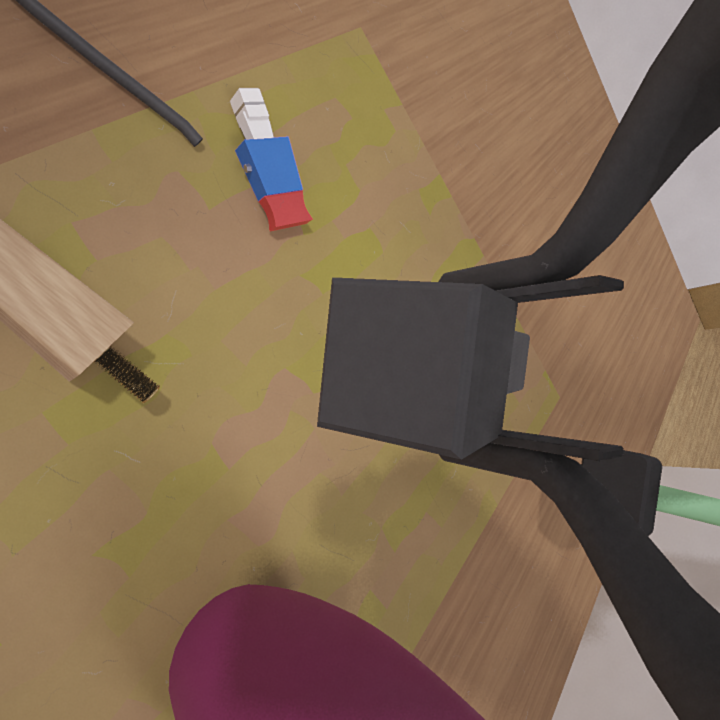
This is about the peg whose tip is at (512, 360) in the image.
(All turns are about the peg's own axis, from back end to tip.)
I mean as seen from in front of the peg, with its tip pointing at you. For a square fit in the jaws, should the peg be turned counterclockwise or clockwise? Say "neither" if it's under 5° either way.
clockwise
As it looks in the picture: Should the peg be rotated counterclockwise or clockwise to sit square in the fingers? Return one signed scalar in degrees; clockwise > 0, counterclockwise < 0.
-7
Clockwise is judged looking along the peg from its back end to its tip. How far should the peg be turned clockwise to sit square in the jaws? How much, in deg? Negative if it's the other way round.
-7
